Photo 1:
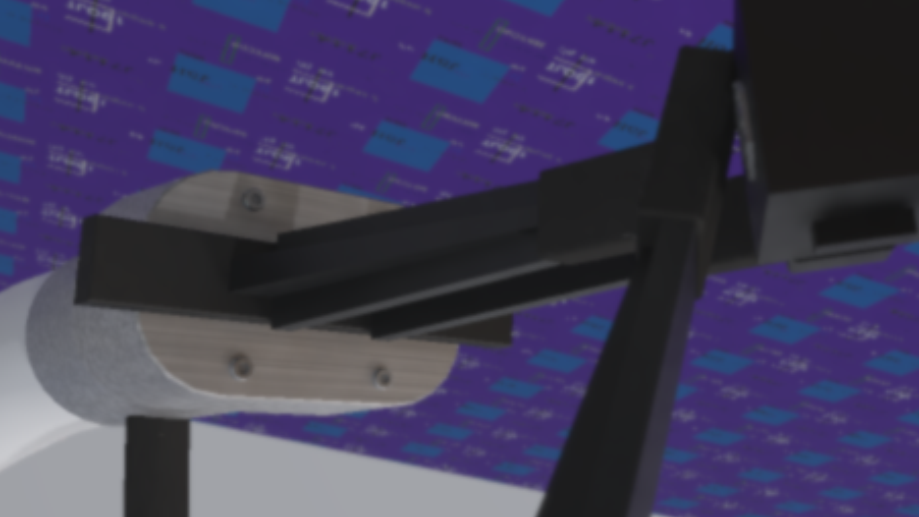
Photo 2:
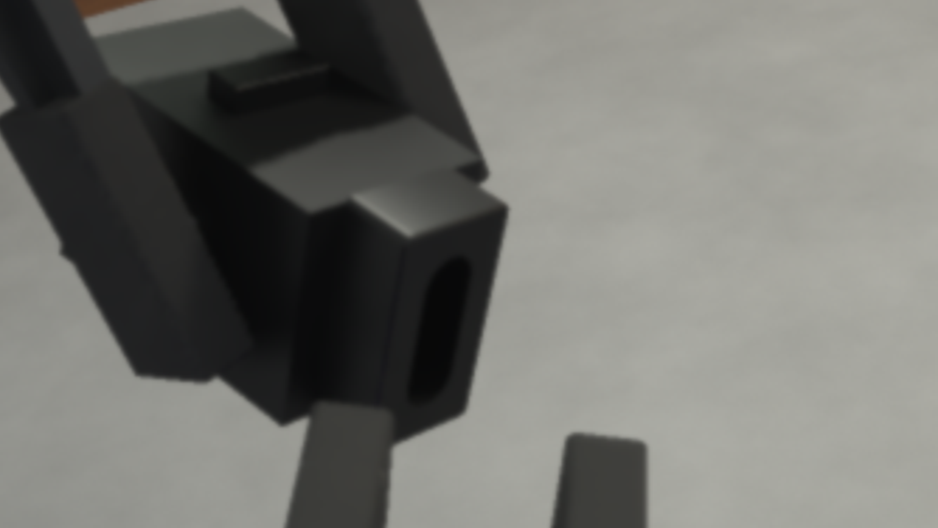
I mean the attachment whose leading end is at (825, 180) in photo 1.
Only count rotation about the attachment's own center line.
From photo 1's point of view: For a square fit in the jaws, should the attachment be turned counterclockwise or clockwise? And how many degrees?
Clockwise, 16°
